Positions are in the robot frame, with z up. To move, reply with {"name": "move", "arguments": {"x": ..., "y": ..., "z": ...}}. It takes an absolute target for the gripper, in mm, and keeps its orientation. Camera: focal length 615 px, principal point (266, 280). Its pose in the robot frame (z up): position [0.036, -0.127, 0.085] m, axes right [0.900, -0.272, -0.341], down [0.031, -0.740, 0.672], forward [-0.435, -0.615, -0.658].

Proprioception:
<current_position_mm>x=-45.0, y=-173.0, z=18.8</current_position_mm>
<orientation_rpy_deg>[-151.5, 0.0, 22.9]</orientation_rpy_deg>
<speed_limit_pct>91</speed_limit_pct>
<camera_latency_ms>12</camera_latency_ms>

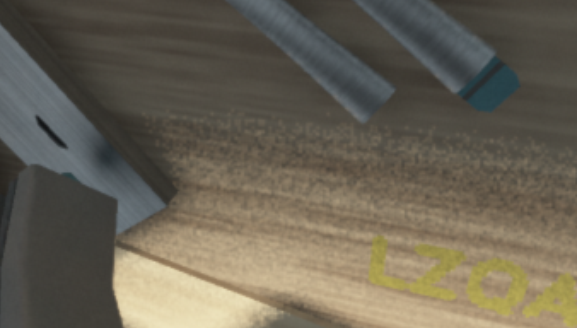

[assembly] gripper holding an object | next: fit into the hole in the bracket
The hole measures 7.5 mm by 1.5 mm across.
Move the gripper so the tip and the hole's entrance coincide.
{"name": "move", "arguments": {"x": -48.7, "y": -163.8, "z": 15.8}}
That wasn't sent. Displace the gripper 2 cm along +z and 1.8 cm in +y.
{"name": "move", "arguments": {"x": -45.0, "y": -155.0, "z": 38.8}}
